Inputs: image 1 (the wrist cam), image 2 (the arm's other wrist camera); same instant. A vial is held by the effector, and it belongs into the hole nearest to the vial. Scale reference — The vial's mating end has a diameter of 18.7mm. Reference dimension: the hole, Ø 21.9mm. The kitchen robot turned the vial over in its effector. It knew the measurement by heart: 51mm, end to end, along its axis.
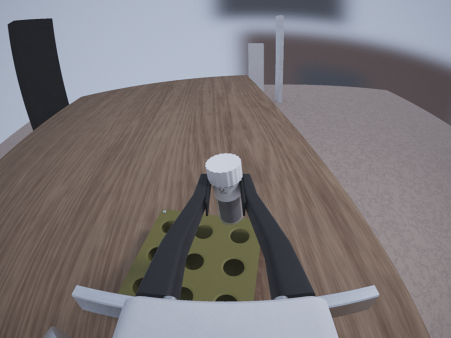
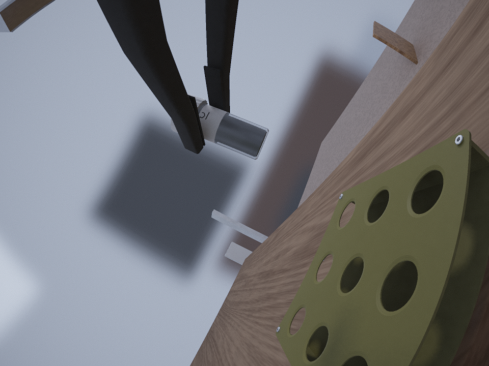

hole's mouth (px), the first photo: (233, 266)
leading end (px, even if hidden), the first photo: (231, 217)
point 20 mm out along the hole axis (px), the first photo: (233, 256)
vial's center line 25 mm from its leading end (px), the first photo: (227, 192)
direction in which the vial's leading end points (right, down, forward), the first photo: [0.12, 0.82, 0.55]
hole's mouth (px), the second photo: (376, 205)
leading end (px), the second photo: (263, 144)
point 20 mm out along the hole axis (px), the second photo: (349, 190)
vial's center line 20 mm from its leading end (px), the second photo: (229, 131)
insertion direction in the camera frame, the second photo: [0.89, 0.45, -0.06]
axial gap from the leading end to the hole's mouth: 75 mm
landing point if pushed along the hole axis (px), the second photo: (377, 205)
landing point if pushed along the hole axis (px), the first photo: (233, 267)
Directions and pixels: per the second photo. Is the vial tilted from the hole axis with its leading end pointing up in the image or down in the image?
up
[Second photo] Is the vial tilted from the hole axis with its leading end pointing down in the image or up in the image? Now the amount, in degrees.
4° up
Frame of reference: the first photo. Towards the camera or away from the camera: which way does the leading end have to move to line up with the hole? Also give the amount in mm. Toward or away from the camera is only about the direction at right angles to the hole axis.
1 mm away
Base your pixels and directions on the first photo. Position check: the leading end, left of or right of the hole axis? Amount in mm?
0 mm
